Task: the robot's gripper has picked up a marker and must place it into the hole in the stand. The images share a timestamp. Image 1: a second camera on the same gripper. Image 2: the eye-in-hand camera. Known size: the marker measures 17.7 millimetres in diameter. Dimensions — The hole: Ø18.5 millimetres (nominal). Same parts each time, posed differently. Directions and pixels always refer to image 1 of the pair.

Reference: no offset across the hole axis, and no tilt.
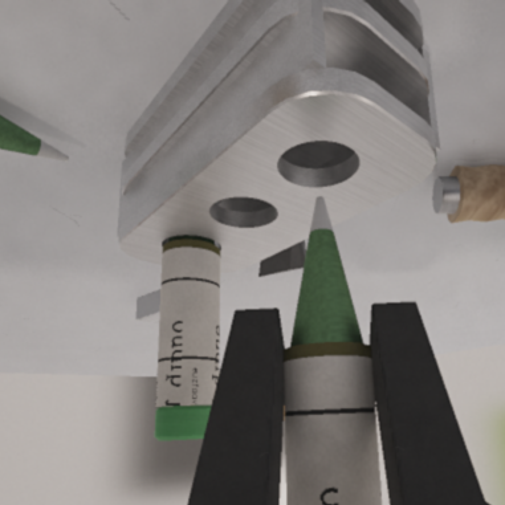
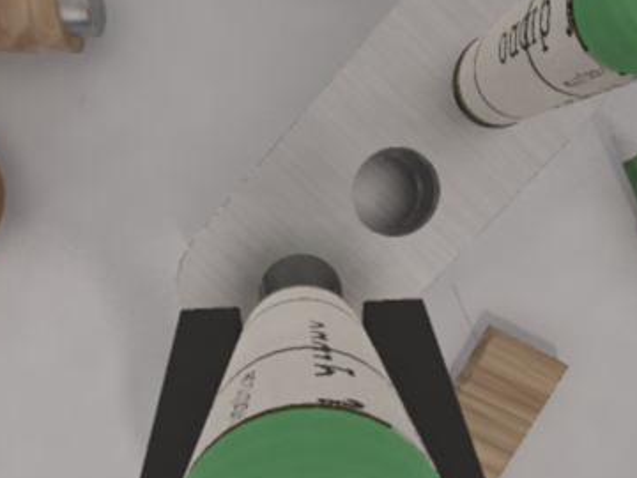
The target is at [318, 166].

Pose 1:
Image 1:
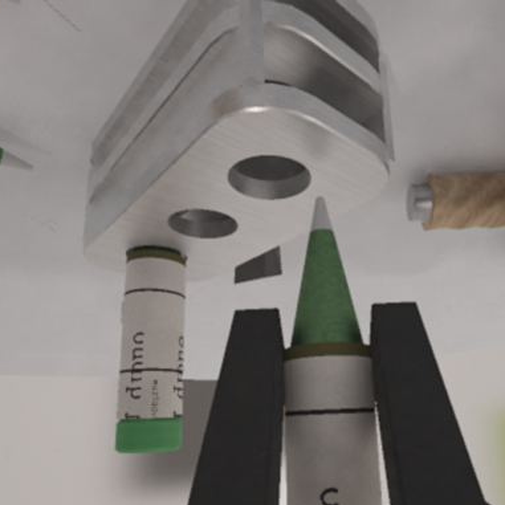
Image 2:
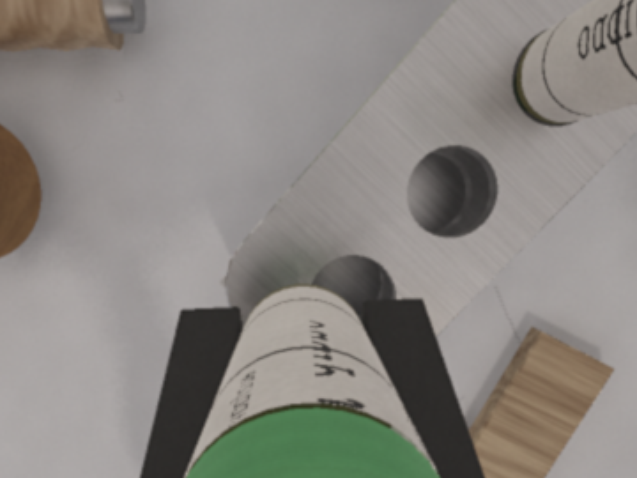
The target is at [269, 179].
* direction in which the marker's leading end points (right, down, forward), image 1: [-0.04, -0.97, 0.23]

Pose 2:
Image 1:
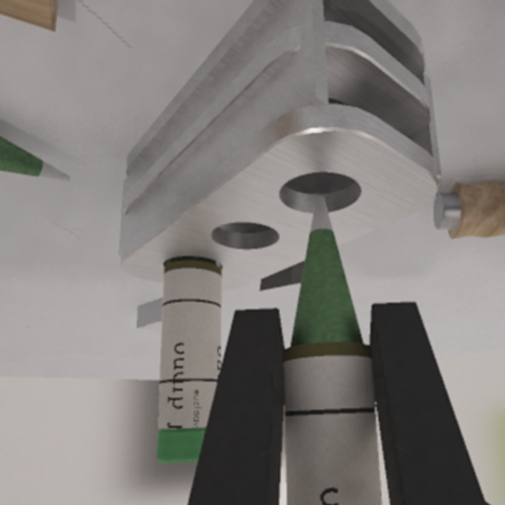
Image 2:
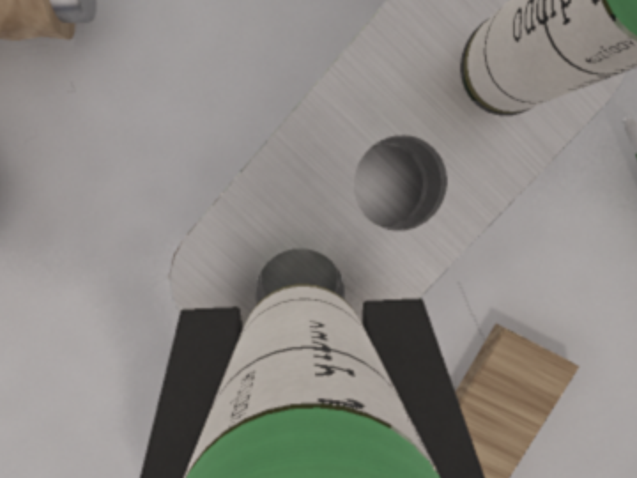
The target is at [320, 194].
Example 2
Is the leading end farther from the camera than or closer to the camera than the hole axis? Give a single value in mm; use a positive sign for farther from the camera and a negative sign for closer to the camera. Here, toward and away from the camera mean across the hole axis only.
-2
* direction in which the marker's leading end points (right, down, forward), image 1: [-0.04, -0.97, 0.23]
